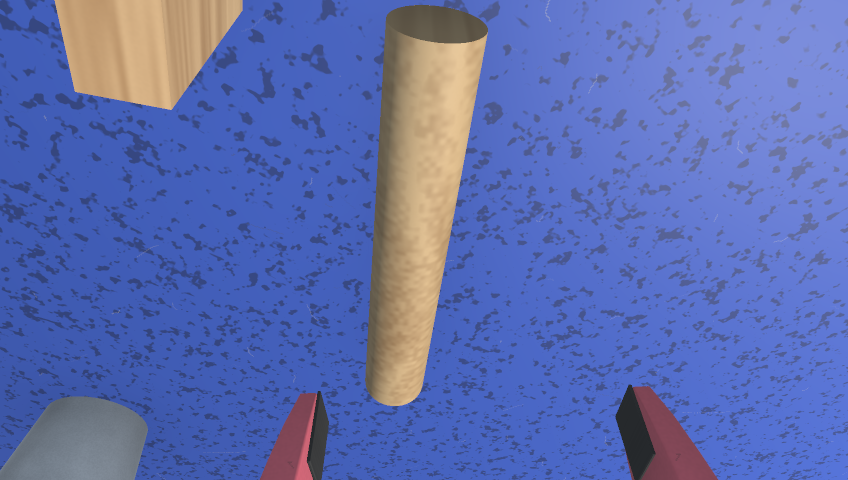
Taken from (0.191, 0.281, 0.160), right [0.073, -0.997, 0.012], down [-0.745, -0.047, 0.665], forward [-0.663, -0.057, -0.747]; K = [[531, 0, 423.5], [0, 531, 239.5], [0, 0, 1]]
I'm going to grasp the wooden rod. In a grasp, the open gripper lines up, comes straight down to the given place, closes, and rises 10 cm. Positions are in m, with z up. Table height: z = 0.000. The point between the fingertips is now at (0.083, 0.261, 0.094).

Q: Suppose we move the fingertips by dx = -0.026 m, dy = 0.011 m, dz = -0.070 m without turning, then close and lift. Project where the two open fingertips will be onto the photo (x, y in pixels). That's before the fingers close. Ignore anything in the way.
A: (322, 269) and (511, 265)

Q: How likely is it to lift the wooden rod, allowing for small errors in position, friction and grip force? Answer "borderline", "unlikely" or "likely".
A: unlikely

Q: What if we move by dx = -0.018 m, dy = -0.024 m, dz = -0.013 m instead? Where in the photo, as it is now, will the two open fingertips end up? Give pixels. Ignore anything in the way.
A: (424, 403) and (673, 398)

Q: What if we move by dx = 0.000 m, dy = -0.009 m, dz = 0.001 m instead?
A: (365, 412) and (662, 406)

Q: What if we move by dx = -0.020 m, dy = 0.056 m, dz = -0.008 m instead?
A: (116, 413) and (376, 408)
